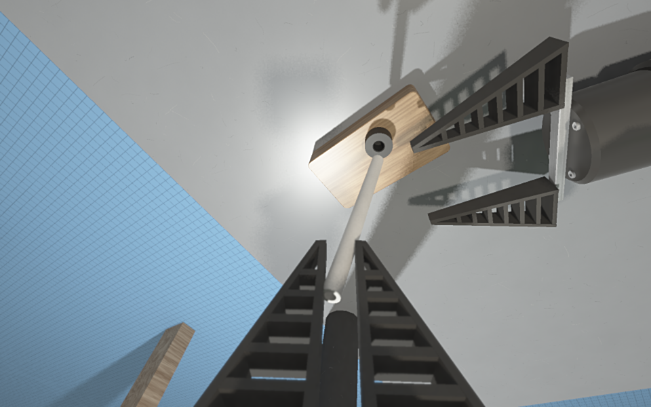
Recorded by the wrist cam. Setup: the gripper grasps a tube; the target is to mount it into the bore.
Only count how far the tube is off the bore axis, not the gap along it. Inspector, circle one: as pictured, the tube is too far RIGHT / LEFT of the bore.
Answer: Left
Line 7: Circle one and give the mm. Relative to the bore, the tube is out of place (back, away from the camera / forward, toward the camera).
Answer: Forward, toward the camera, 3.7 mm
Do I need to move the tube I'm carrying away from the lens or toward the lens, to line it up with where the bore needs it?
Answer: I need to move it away from the lens.
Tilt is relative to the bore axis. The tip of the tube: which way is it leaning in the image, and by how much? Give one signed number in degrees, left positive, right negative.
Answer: -9.7°
